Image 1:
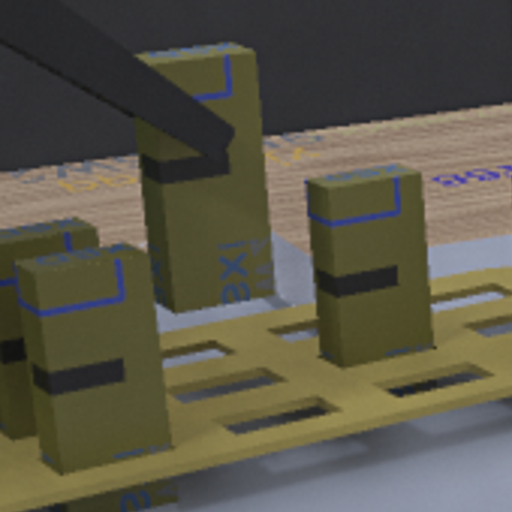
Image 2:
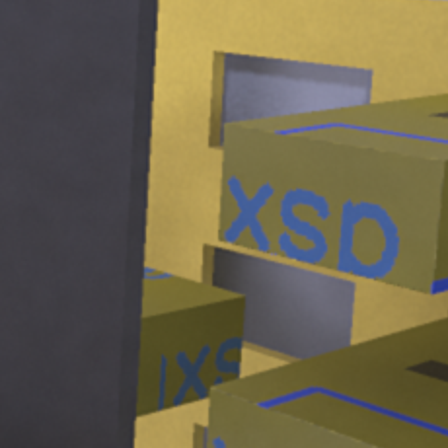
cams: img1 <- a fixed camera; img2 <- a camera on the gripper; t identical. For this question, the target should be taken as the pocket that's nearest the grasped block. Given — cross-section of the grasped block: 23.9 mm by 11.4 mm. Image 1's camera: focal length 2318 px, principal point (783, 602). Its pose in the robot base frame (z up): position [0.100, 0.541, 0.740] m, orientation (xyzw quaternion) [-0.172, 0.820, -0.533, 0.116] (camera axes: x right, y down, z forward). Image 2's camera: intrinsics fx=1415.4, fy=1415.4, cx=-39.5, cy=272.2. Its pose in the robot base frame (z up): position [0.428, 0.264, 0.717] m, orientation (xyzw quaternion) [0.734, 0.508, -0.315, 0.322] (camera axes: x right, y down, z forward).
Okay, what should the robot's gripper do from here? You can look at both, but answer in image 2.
Move the grasped block 2.0 mm toward the bottom of the picture and 2.2 mm further from the camera. Then guide it straight in.

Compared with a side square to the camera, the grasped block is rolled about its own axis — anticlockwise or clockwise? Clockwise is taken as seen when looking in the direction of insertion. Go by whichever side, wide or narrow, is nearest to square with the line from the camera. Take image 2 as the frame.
Clockwise

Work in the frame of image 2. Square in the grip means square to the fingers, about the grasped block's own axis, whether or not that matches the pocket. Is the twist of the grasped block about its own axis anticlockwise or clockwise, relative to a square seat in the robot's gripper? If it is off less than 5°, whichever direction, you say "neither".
neither
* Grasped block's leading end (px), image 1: (215, 298)
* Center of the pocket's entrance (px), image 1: (224, 384)
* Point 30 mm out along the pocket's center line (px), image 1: (210, 255)
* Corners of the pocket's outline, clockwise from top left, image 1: (159, 388), (263, 366), (289, 380), (184, 403)
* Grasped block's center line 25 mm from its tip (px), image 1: (204, 187)
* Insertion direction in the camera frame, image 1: [0.01, 0.91, 0.40]
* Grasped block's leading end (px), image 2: (168, 319)
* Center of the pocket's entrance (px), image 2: (272, 309)
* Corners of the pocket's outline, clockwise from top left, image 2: (203, 243), (355, 282), (347, 381), (198, 333)
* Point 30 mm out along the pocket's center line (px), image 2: (107, 351)
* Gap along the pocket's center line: 21.0 mm
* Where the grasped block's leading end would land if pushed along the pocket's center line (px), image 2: (280, 291)
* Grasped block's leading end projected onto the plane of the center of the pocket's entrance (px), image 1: (225, 388)
